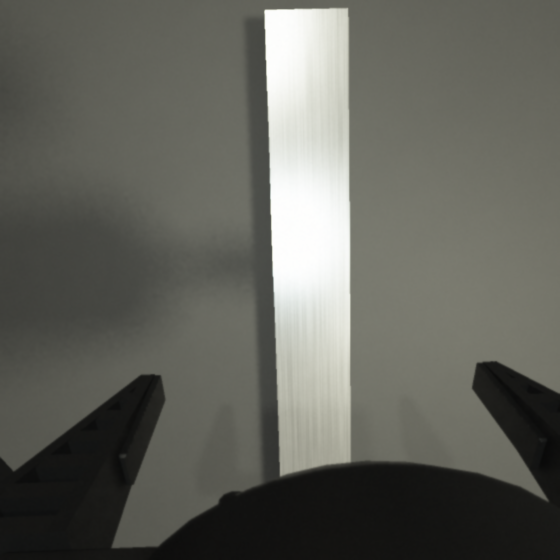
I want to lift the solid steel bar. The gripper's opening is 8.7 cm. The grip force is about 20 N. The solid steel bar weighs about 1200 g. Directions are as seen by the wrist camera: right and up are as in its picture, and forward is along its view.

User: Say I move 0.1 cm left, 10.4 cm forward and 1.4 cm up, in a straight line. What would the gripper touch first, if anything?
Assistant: The table

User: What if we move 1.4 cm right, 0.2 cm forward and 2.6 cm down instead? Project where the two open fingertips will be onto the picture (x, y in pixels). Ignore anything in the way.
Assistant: (212, 477) and (518, 465)
